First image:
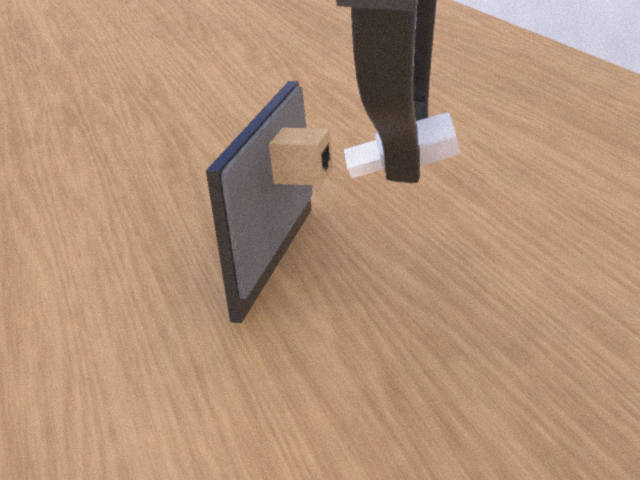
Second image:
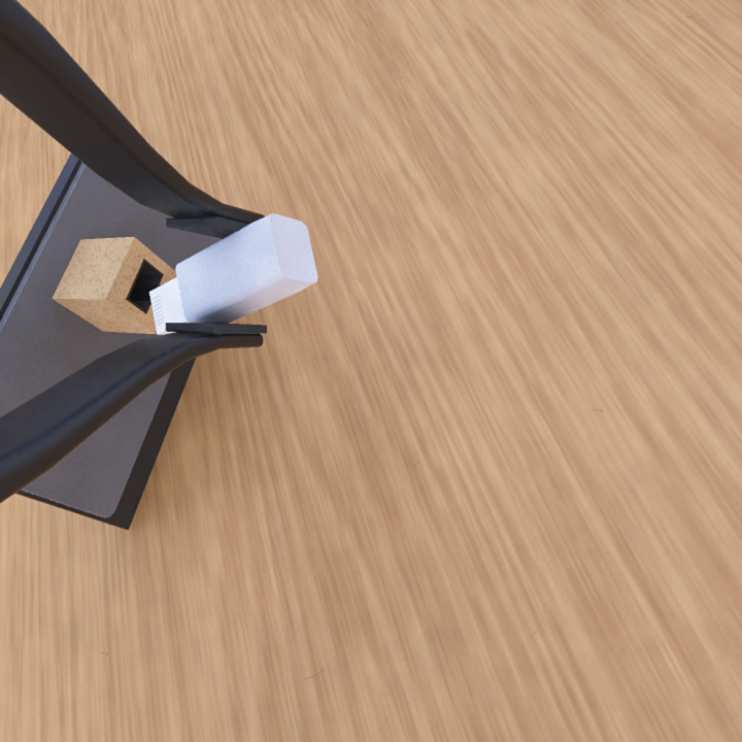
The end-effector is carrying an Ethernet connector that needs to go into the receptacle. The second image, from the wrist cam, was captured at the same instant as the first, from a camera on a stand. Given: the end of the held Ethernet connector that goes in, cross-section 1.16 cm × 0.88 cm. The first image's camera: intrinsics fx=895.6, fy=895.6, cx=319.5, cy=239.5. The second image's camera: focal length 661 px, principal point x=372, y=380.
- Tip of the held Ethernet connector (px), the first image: x=347, y=164
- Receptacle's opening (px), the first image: x=325, y=156
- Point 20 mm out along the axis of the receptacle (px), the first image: x=369, y=157
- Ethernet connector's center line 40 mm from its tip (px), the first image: x=436, y=138
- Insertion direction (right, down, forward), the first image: [-0.96, -0.05, 0.28]
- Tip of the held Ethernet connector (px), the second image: x=163, y=314
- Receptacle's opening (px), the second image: x=145, y=286
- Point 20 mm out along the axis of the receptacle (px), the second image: x=198, y=286
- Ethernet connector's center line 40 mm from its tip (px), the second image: x=269, y=261
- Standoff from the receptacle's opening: 12.2 mm
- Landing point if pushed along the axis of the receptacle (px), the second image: x=131, y=313
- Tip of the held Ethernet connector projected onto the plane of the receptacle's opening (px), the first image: x=320, y=163
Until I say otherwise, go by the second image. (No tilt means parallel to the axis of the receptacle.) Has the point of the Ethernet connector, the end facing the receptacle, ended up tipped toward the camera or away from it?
Away from it
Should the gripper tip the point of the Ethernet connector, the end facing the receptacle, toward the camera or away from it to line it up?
Toward the camera
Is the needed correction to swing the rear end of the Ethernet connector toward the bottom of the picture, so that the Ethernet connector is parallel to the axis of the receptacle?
Yes
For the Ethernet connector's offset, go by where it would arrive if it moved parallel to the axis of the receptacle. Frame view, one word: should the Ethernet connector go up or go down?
up
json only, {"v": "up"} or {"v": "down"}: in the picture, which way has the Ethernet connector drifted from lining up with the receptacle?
{"v": "down"}
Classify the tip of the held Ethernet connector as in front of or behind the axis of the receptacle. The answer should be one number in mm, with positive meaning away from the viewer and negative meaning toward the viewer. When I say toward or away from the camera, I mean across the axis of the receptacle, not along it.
-5.0
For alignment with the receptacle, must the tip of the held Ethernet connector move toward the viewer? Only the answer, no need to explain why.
No
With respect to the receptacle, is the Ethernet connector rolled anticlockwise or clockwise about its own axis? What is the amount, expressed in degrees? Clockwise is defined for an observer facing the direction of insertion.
Anticlockwise, 24.9°
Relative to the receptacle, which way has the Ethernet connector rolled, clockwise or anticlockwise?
Anticlockwise
